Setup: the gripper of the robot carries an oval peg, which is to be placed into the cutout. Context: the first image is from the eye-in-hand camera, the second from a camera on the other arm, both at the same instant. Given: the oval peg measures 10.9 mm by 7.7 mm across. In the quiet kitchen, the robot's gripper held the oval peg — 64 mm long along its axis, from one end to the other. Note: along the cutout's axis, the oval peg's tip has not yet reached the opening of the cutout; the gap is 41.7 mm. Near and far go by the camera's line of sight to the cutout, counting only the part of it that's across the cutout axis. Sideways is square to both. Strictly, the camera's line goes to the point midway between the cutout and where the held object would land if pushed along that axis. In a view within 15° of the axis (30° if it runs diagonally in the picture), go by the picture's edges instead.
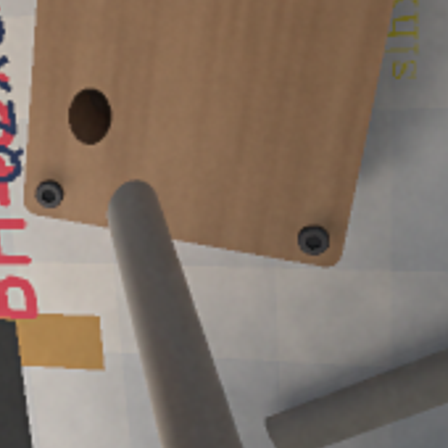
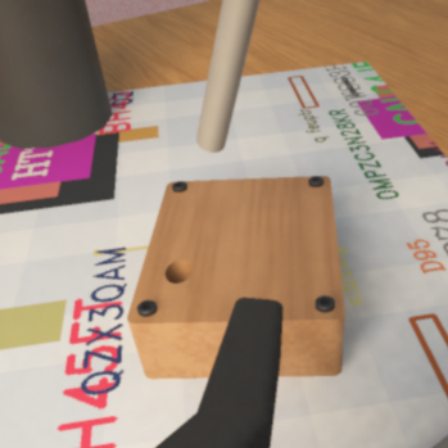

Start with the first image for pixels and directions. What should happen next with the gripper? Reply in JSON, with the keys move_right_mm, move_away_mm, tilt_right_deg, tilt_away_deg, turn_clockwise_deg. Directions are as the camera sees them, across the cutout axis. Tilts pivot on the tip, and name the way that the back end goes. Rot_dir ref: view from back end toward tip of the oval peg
{"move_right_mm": -13.7, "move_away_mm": 6.6, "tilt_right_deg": -19, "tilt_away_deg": 2, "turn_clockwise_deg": 0}

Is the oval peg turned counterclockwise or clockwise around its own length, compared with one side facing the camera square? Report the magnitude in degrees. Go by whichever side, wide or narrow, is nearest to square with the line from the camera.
19.4° clockwise
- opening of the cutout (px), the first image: [89, 116]
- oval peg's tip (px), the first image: [133, 211]
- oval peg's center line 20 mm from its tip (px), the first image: [156, 291]
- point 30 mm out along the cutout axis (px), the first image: [52, 174]
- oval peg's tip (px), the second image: [211, 140]
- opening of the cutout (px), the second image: [178, 271]
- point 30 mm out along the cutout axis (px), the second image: [160, 185]
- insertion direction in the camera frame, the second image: [0.06, 0.73, 0.68]
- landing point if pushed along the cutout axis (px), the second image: [227, 267]
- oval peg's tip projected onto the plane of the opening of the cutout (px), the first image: [169, 121]

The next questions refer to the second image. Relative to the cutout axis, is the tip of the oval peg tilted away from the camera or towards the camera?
away

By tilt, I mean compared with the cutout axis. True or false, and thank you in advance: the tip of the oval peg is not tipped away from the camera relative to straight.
False
